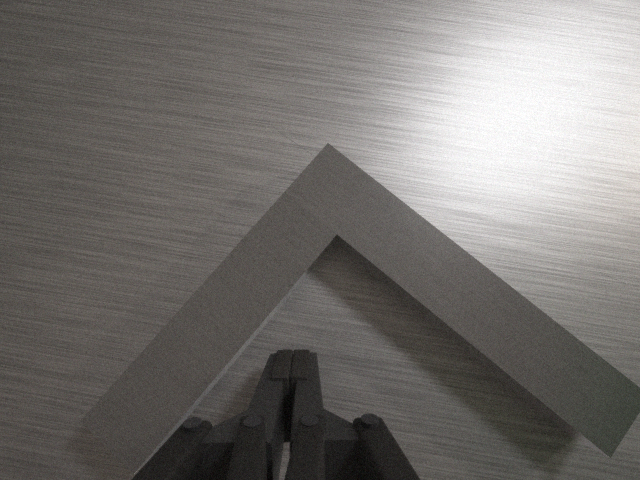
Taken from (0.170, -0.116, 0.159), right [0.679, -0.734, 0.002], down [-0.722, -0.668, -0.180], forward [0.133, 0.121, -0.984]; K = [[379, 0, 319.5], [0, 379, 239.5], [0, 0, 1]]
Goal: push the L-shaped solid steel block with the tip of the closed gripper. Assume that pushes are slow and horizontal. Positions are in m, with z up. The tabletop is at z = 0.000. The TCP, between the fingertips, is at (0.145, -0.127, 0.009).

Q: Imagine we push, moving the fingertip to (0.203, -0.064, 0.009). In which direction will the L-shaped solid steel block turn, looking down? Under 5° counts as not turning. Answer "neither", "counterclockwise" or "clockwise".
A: clockwise

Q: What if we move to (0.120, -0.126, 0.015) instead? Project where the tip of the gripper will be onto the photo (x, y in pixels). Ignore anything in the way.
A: (243, 434)
